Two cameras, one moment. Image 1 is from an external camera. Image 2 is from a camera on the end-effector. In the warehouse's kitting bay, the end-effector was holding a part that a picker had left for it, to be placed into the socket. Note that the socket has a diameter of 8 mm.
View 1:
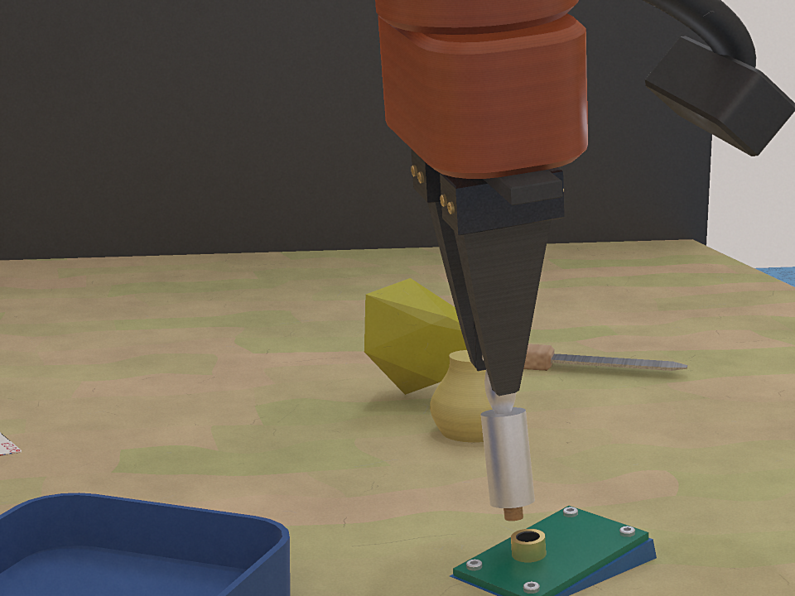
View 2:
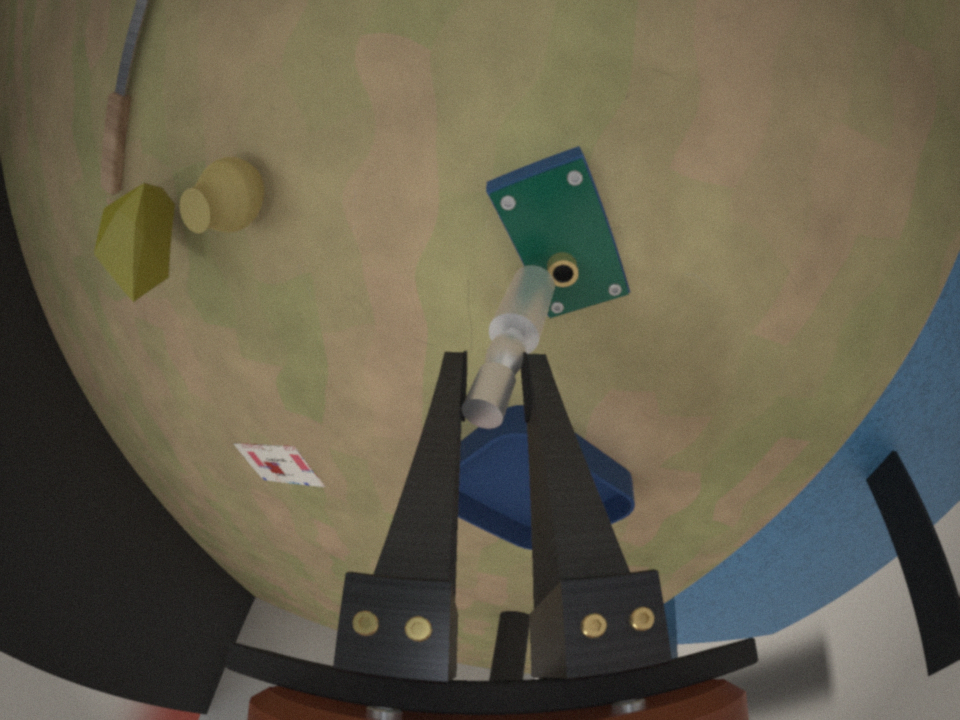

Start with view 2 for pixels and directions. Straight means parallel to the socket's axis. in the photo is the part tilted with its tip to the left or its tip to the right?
right
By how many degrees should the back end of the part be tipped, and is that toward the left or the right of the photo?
10°, toward the right.
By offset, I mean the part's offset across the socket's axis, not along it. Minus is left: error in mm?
-10.8 mm
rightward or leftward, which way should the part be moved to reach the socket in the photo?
rightward
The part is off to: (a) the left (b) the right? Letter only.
a
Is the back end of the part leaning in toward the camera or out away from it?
toward
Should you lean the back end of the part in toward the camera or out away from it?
away
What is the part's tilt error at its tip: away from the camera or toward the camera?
The tip is off by 3° away from the camera.
